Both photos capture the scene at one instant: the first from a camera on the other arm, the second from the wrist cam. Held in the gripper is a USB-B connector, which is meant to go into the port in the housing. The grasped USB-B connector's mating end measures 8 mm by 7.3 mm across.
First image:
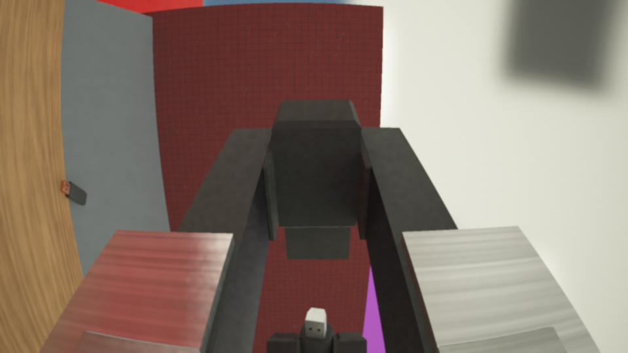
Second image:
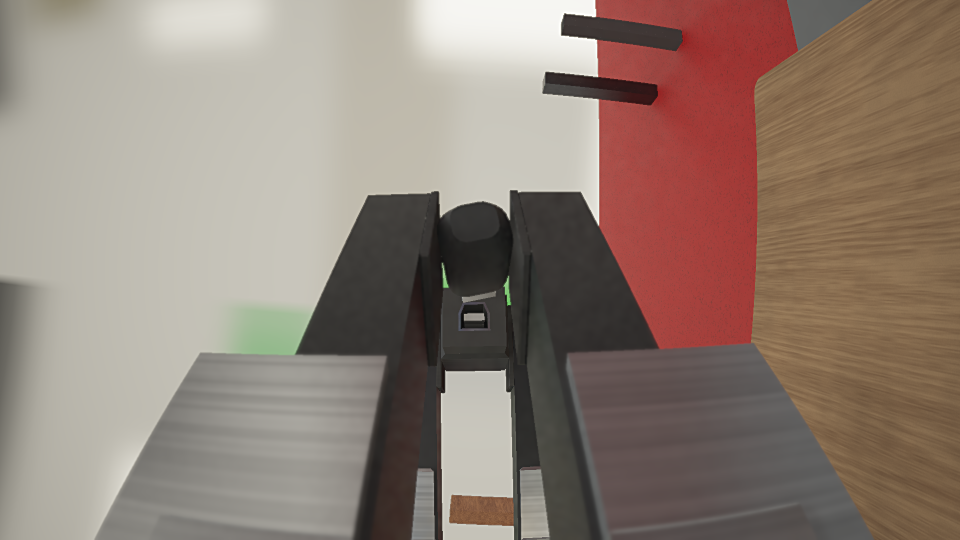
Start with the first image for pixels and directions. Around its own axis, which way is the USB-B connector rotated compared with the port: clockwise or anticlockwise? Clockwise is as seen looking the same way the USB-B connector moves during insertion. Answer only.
anticlockwise
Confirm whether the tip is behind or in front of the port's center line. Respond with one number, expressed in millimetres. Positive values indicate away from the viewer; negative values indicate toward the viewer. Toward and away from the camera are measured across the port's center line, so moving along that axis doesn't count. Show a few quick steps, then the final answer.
The first image: tip at (316, 314), port at (317, 240)
The second image: tip at (476, 285), port at (474, 316)
Let g be the gap along the axis, d the offset away from the first image's camera, and s the offset to the right in the first image
s ≈ -0.8 mm
In the first image it looks 30.8 mm out along the axis: 0.77 g - 0.63 d = 30.8
In the second image it looks 7.5 mm out along the axis: 0.24 g + 0.97 d + 0.02 s = 7.5
Solving: g = 38.5 mm, d = -1.8 mm
=> -1.8
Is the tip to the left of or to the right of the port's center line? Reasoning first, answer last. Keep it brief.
Tip at (316, 314), port at (317, 240)
Gap along the axis ≈ 38.4 mm
Pushed straight in, it lands at (315, 244)
Its miss has a component of 2.4 px to the left
Scale that way ≈ 2.92 px/mm
Offset = 2.4 / 2.92 = 0.8 mm
=> left
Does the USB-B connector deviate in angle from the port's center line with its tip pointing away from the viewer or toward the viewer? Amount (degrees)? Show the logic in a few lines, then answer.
Tip at (316, 314)
20 mm back along its center line: (316, 341)
If it were straight, that would be at (316, 341)
The difference has a component of 0.0 px toward the viewer
At about 1.77 px/mm, that's 0.0 / 1.77 = 0.0 mm
Its rear end leans asin(0.0 / 20) = 0° that way
=> 0°
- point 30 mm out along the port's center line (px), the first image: (318, 298)
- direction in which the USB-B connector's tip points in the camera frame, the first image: [-0.02, -0.88, -0.48]
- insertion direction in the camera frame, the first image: [-0.01, -0.88, -0.48]
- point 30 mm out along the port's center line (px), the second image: (473, 289)
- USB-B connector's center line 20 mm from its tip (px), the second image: (475, 257)
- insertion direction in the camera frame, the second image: [0.00, 0.32, 0.95]
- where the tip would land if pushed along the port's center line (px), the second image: (476, 321)
